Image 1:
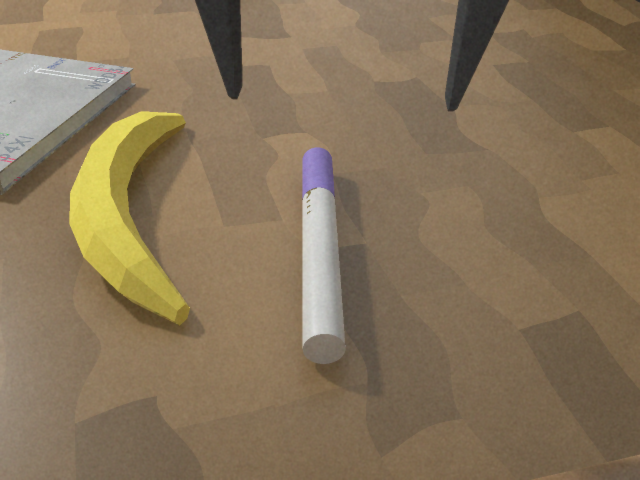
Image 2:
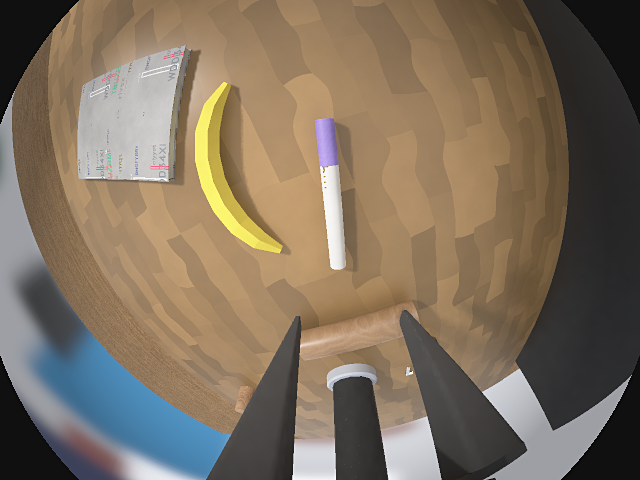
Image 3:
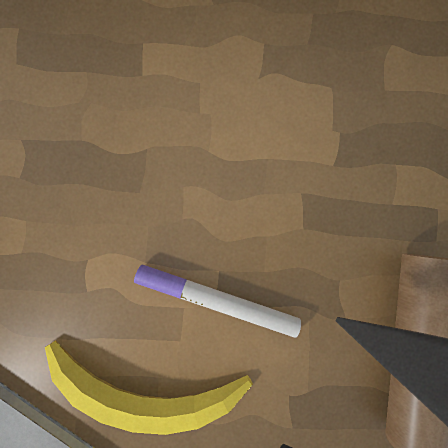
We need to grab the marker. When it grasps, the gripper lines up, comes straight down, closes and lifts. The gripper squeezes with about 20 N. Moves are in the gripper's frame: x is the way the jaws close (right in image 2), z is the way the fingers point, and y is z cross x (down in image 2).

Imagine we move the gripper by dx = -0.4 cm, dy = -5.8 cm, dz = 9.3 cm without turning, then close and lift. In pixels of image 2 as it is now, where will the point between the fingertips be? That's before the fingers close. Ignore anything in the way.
[336, 192]

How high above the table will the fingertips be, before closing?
0.8 cm

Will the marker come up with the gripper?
Yes
